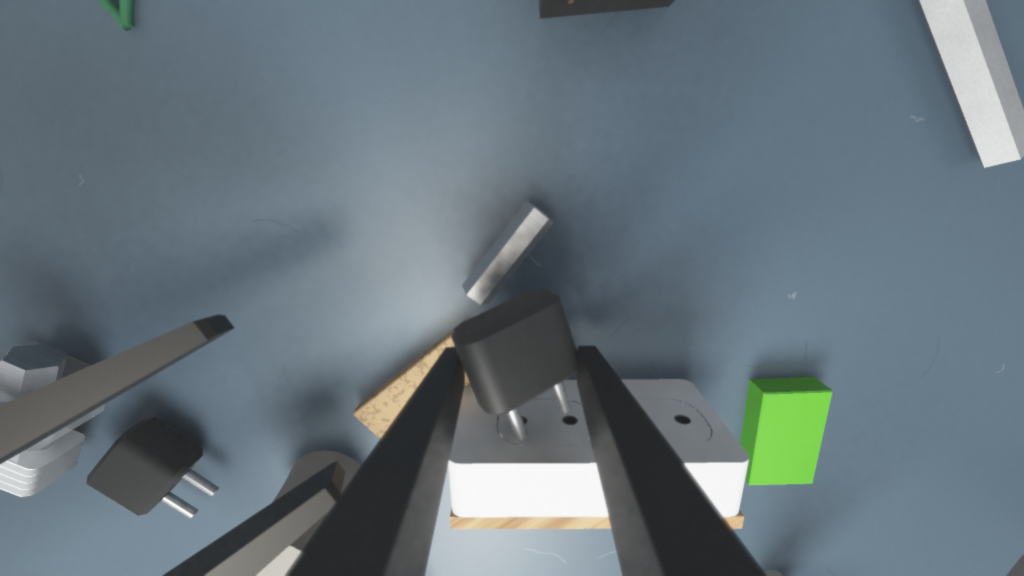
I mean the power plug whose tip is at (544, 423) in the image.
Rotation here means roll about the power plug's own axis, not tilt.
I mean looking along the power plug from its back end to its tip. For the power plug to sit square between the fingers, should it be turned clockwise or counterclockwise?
Clockwise
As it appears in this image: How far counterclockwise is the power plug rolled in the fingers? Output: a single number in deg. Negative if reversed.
+27
